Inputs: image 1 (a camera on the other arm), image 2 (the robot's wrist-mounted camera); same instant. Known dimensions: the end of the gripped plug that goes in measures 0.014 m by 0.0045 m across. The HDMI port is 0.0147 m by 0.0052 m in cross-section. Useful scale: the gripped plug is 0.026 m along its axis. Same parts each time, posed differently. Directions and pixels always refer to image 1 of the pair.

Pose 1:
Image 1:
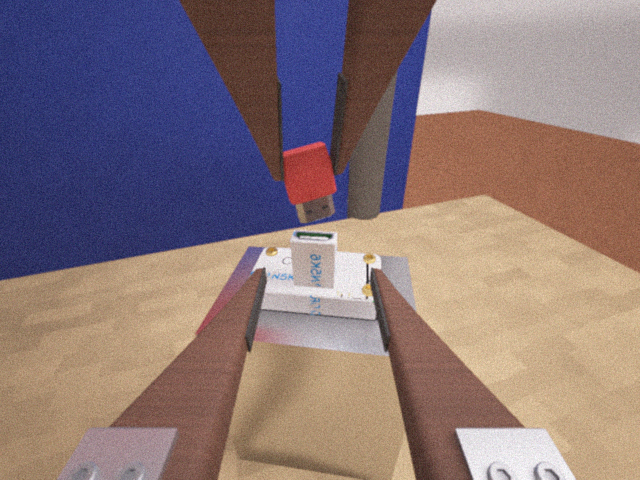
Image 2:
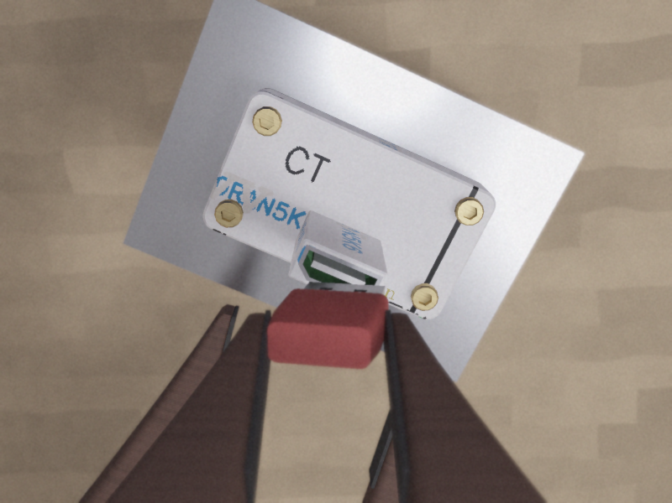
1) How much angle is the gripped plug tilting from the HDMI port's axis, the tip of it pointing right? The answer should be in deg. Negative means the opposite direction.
10

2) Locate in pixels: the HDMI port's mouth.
(313, 236)

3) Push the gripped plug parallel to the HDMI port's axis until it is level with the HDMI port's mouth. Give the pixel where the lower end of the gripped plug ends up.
(318, 236)

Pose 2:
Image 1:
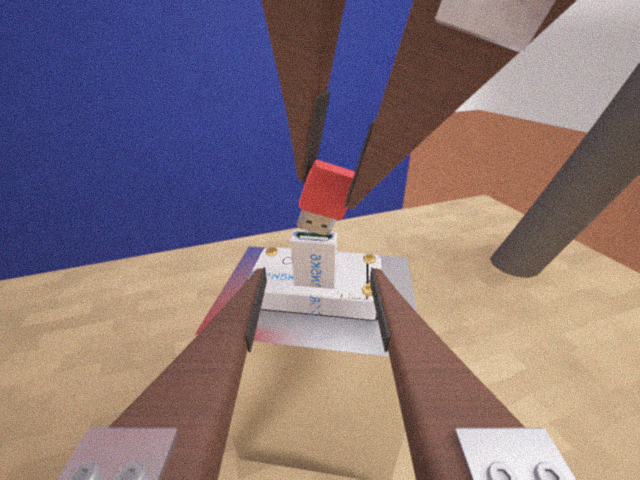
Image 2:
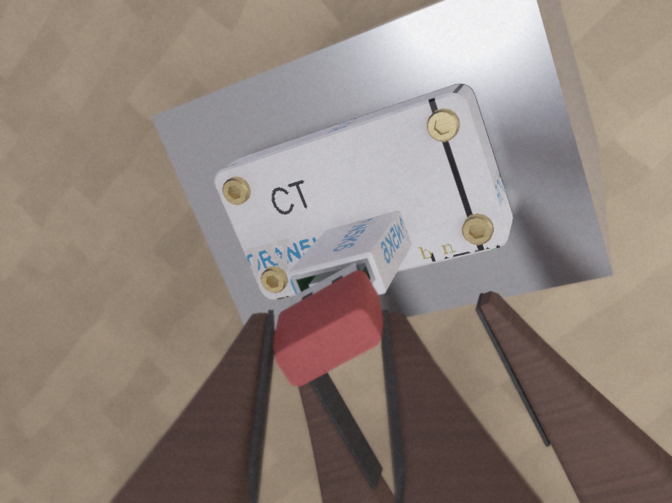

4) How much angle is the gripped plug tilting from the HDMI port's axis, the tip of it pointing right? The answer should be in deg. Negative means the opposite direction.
-19

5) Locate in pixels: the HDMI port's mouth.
(313, 236)

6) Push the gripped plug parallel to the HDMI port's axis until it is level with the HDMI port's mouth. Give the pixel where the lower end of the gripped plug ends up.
(313, 236)

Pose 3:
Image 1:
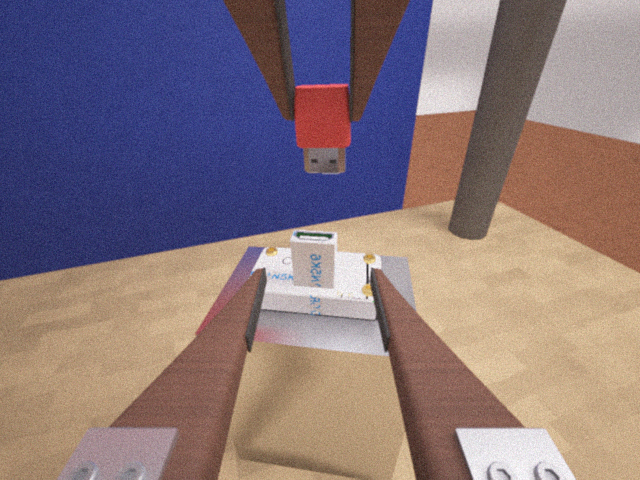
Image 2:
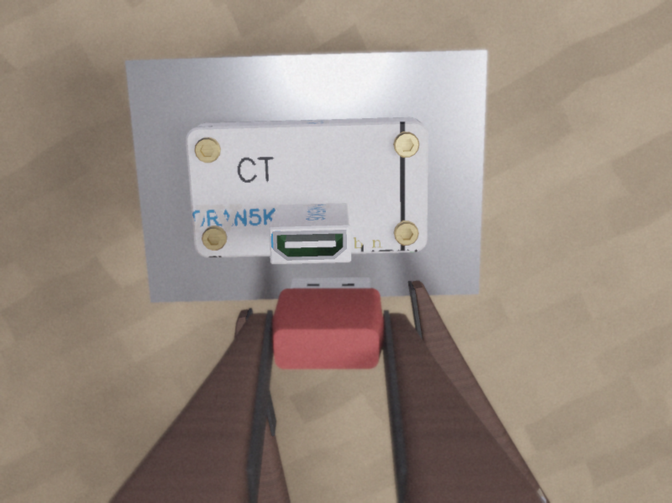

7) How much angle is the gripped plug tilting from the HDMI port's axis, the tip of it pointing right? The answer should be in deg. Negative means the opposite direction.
2

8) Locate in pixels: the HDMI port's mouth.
(313, 236)

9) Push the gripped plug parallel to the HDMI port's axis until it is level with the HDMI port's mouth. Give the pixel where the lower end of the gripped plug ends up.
(325, 237)

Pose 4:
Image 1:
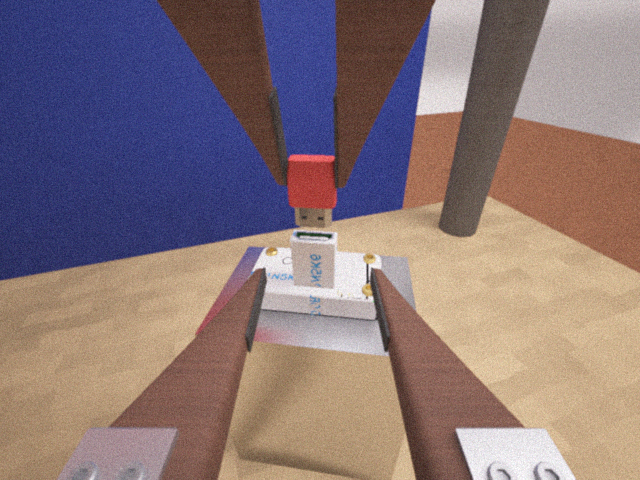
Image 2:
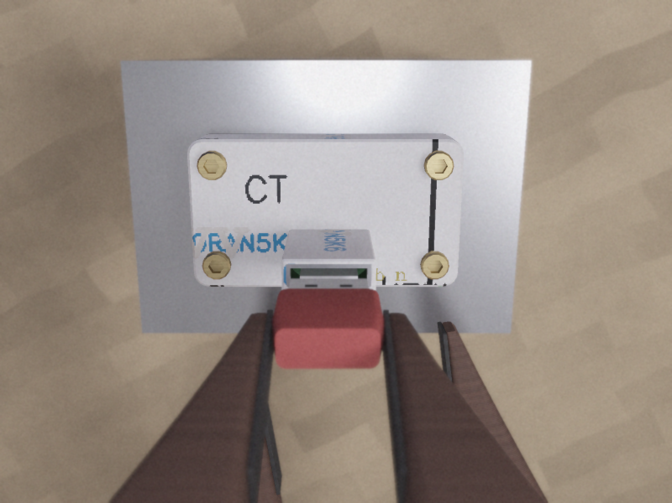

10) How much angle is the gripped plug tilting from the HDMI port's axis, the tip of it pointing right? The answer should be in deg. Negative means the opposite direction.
0

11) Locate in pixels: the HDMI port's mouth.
(313, 236)

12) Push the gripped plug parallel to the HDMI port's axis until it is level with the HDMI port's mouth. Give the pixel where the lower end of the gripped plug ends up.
(313, 236)

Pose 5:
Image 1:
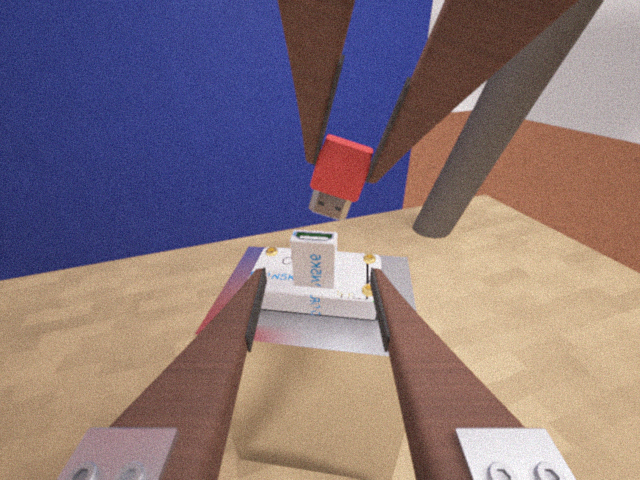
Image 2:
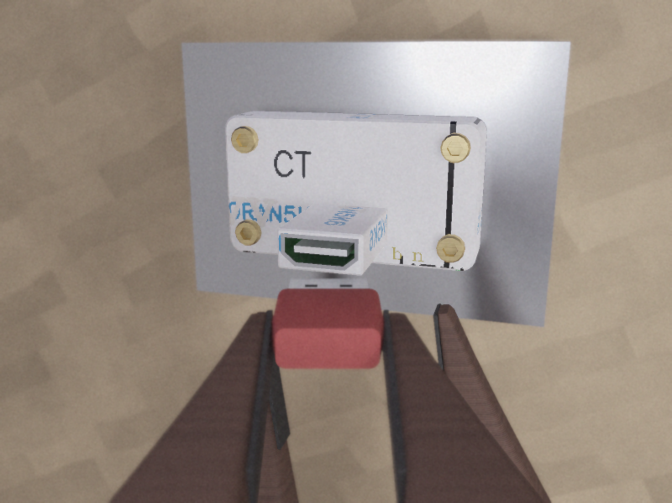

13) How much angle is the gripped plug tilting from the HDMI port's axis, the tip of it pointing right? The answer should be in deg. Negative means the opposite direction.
-16

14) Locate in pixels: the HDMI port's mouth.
(313, 236)

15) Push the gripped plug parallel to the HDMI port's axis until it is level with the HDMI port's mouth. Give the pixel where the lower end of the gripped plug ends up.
(326, 241)

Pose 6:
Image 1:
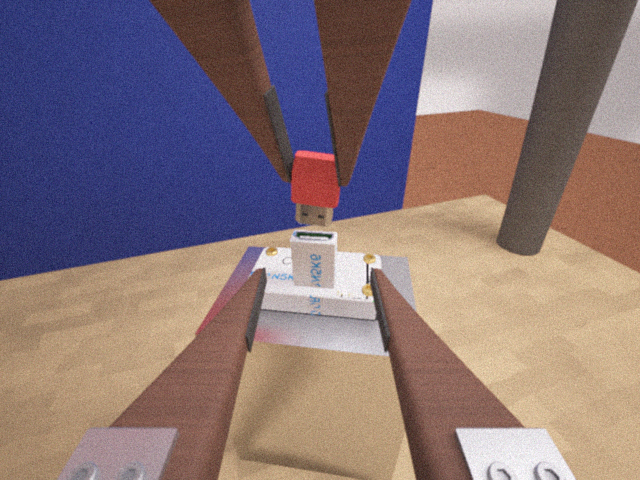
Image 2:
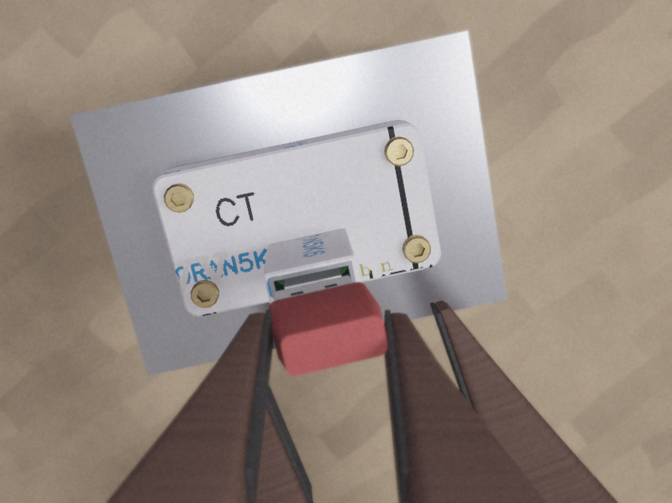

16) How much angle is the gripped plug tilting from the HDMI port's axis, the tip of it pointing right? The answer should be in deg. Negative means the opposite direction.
-6

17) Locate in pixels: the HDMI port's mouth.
(313, 236)

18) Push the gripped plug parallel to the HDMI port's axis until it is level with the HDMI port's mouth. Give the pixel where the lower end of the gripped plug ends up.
(313, 235)
